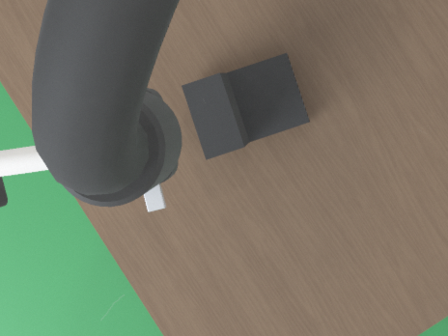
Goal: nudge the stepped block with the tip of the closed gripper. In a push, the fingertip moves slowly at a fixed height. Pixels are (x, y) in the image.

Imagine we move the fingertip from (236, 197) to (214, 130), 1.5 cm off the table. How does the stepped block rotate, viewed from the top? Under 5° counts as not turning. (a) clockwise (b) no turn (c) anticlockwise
a
